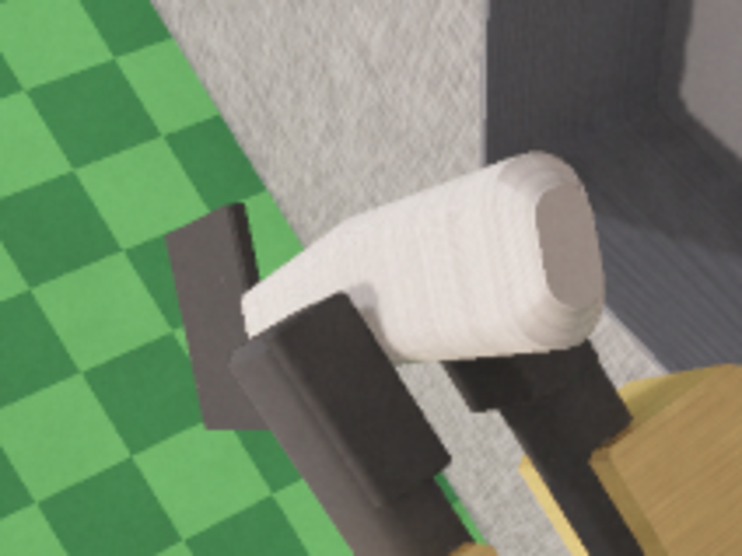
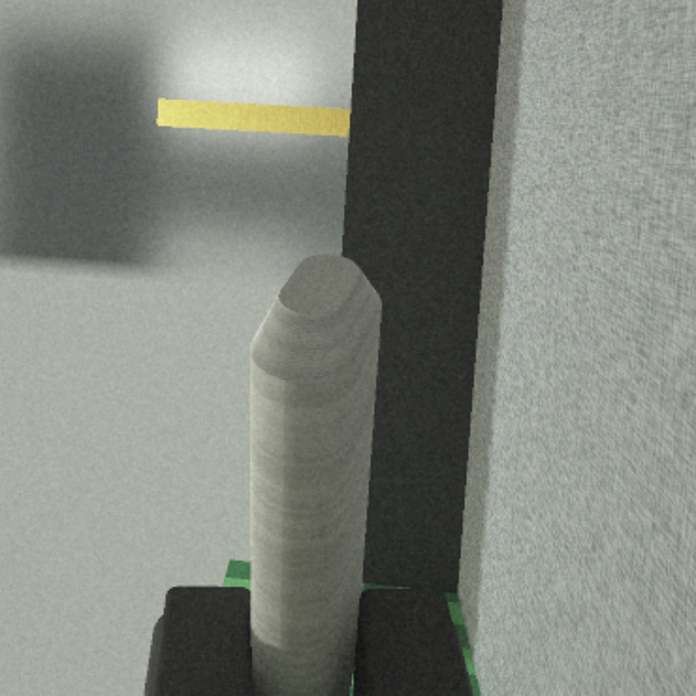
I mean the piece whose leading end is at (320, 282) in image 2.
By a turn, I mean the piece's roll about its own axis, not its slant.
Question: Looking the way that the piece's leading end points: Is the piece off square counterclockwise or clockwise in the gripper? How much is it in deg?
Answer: counterclockwise, 21 degrees

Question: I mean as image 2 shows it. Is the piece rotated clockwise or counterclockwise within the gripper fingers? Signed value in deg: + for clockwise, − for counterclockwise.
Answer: 21

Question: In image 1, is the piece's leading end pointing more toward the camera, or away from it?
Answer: toward
